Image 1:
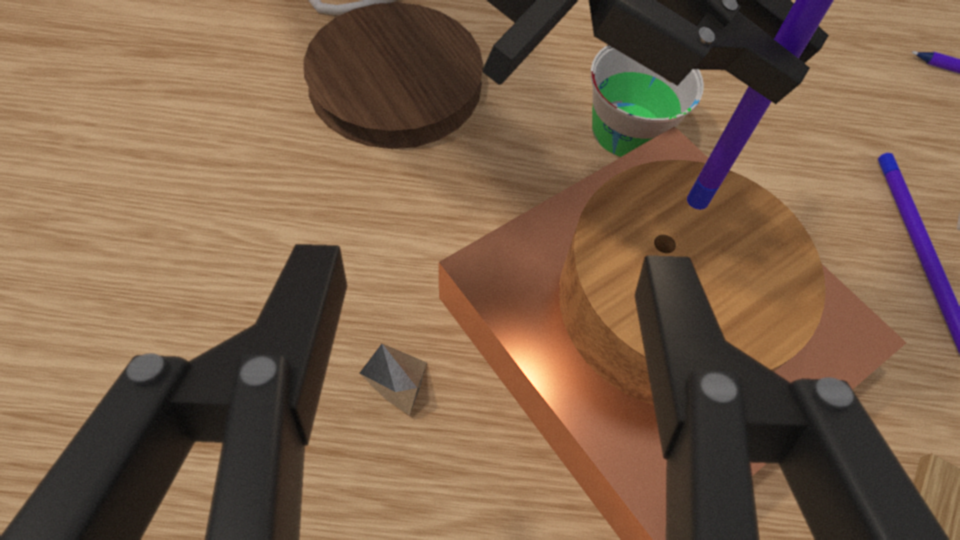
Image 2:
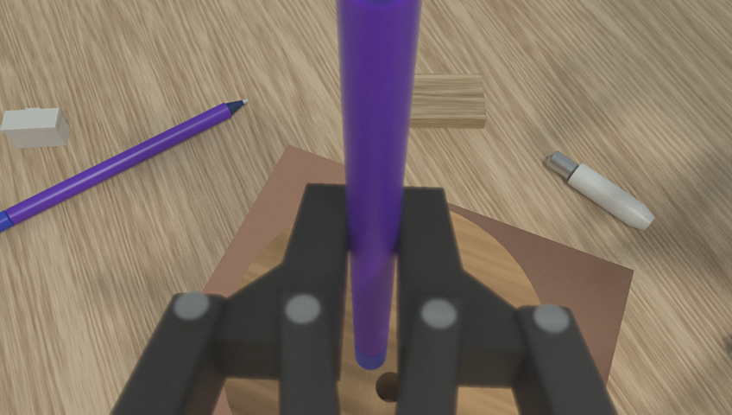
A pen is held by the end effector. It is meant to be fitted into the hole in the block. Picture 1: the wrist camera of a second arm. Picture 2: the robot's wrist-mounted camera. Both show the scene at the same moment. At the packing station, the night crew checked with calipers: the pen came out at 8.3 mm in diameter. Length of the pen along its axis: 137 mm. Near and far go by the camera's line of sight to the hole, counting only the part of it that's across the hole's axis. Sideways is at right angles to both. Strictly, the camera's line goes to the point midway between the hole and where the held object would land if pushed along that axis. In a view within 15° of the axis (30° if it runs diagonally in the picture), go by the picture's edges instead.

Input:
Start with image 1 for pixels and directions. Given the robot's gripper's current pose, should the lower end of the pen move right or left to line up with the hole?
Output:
left
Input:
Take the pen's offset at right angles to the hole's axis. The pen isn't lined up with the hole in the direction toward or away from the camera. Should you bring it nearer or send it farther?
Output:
Nearer
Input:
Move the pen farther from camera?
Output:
No
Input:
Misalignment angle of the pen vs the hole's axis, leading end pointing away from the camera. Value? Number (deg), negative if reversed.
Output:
0
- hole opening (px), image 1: (664,243)
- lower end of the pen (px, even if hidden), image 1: (696,202)
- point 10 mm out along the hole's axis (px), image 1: (672,230)
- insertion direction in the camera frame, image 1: [-0.06, 0.49, 0.87]
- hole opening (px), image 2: (390,387)
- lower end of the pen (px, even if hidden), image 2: (370,355)
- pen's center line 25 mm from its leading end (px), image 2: (371,324)
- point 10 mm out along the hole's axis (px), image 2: (392,378)
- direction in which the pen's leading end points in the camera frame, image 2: [0.00, 0.48, 0.87]
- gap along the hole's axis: 23.6 mm
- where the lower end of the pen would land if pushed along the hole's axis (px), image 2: (369,377)
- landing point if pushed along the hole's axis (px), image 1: (677,236)
